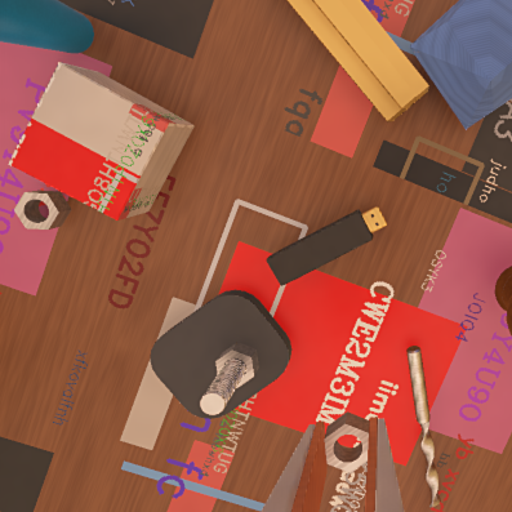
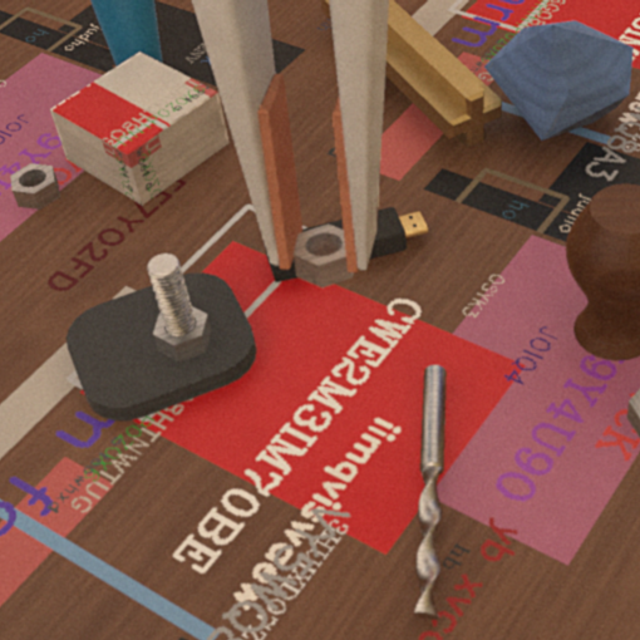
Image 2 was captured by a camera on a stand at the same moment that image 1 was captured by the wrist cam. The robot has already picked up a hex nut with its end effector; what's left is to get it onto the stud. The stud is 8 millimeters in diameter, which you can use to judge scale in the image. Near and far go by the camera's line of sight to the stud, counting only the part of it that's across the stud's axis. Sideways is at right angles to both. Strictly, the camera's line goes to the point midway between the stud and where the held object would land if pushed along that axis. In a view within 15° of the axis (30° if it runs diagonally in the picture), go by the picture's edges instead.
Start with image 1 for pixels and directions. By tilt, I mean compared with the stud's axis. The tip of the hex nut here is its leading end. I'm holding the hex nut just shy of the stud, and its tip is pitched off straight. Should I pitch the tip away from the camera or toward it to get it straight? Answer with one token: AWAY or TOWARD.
TOWARD
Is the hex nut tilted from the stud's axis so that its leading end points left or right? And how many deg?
2° right
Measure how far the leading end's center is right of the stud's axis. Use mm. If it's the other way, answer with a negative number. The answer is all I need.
42.9
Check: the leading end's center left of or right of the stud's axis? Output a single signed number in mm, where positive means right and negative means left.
42.9
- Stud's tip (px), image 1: (212, 404)
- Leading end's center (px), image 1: (349, 434)
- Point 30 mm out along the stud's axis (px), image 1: (166, 476)
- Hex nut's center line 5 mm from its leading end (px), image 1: (348, 444)
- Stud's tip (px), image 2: (162, 263)
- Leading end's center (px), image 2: (326, 267)
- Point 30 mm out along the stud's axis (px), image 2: (135, 168)
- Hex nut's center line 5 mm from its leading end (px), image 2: (324, 250)
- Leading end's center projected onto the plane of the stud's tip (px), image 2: (331, 296)
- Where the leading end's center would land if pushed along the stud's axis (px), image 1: (351, 415)
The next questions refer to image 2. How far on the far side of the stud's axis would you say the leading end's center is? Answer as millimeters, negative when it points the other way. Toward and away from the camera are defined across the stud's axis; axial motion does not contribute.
-23.0
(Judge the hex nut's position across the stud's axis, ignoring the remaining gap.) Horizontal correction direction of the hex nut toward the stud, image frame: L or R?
L
